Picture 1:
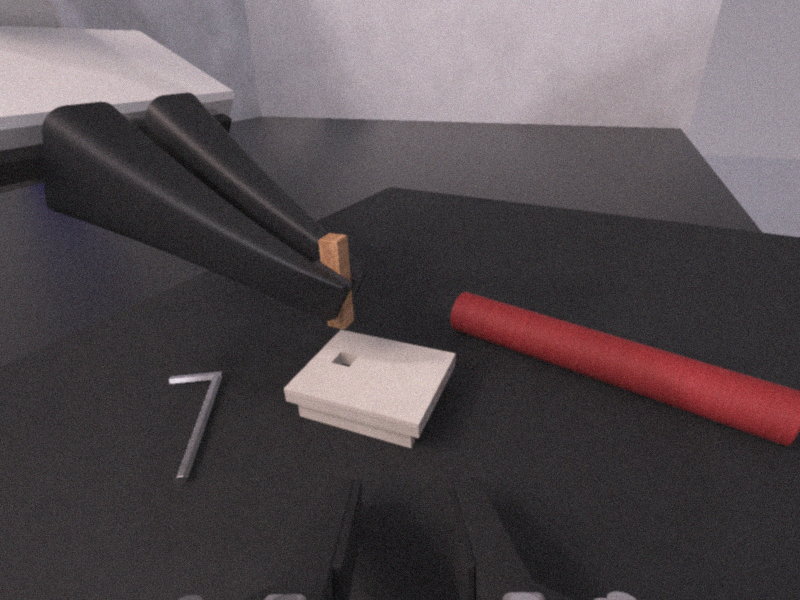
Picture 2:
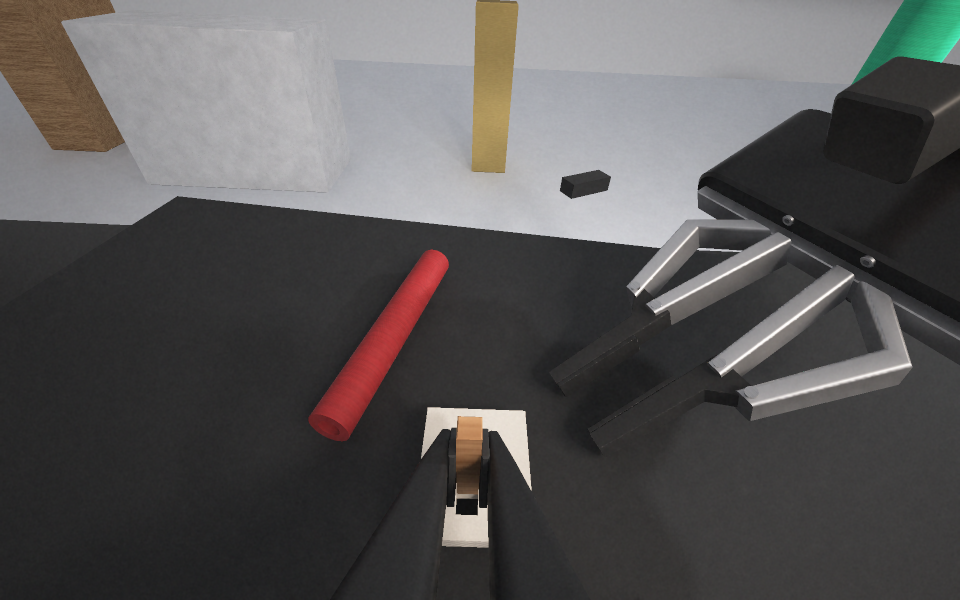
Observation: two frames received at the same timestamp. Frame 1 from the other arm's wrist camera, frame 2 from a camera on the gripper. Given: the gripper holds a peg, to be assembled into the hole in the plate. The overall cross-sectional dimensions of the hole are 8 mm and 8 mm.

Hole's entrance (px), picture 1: x=345, y=359
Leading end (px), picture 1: x=341, y=323
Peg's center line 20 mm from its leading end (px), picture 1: x=336, y=275
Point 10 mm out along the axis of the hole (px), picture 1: x=343, y=337
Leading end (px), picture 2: x=467, y=483
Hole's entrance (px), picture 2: x=467, y=503
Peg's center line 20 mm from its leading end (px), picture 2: x=468, y=453
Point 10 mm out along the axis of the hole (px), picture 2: x=467, y=490
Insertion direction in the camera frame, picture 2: [-0.04, 0.76, 0.65]
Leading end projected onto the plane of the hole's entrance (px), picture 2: x=466, y=503
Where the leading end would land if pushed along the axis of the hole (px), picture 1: x=344, y=358
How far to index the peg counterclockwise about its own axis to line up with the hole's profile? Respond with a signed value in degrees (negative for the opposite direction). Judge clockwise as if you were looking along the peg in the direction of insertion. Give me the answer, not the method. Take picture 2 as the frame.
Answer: 0
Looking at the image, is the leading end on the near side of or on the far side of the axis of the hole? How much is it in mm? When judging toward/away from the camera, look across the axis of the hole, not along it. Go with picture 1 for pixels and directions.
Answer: 0.2 mm to the far side
